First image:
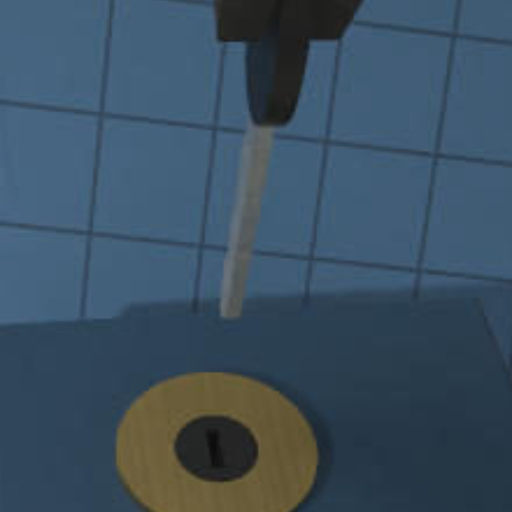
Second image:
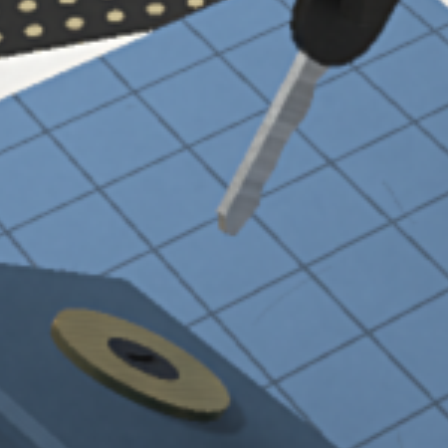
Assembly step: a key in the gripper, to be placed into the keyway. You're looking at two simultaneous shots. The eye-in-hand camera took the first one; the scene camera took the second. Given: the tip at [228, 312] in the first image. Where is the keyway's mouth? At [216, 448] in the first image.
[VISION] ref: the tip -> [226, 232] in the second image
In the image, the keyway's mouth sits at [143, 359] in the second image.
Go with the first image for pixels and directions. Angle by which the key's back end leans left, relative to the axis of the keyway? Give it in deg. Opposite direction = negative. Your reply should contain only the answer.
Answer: 0
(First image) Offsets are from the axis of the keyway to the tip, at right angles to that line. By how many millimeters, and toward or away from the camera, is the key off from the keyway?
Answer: 4.6 mm away from the camera.
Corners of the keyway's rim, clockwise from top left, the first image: [205, 429], [220, 428], [227, 467], [212, 468]
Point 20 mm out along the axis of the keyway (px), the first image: [231, 361]
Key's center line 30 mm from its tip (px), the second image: [311, 69]
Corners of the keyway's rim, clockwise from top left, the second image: [124, 354], [153, 356], [162, 363], [133, 361]
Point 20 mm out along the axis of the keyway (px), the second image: [197, 254]
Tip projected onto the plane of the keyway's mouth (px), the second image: [160, 359]
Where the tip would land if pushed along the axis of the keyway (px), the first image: [209, 424]
